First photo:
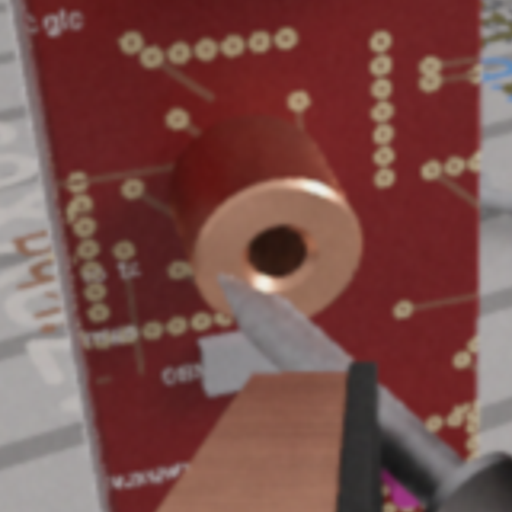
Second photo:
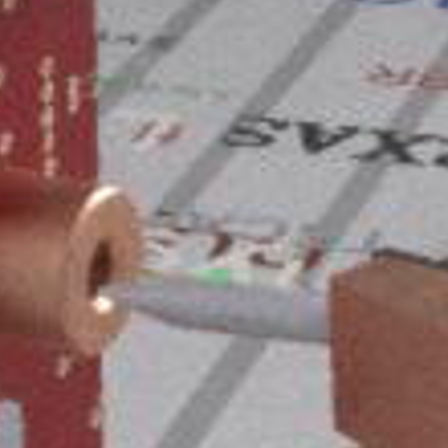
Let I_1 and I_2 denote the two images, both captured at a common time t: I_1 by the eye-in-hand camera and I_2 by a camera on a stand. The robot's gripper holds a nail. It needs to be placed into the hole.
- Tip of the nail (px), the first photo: (220,276)
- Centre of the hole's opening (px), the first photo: (280,258)
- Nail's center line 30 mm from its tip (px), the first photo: (456,495)
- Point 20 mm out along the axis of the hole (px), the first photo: (344,402)
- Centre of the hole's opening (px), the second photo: (106,272)
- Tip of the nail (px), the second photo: (98,291)
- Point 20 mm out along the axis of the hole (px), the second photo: (330,315)
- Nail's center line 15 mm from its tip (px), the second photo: (285,314)
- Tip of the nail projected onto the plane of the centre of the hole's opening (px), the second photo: (74,287)
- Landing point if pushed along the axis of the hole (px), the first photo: (215,263)
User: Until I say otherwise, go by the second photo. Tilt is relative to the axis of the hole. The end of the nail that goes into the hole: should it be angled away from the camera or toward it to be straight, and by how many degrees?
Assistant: Away from the camera, 20°
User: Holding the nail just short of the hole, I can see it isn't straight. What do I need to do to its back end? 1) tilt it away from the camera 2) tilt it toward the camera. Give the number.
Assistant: 2
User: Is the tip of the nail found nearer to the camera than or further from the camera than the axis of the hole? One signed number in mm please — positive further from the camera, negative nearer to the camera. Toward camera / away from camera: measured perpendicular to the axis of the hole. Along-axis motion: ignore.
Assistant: -5.1
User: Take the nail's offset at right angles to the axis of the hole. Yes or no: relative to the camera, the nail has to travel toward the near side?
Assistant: No
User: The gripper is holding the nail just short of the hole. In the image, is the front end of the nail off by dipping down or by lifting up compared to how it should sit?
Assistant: down
